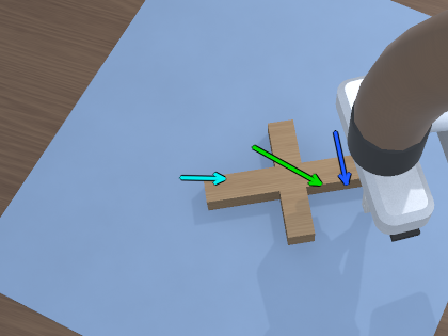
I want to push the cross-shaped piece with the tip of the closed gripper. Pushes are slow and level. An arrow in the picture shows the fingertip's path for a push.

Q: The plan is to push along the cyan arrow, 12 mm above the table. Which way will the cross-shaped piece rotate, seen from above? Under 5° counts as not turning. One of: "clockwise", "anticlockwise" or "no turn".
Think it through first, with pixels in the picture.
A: The push goes from (181, 177) to (223, 178).
In the picture, it goes mostly right.
The center of mass is at (290, 181).
The push's line passes through the center of mass.
Pushing right, through the center of mass, slides it with almost no turn.
Answer: no turn
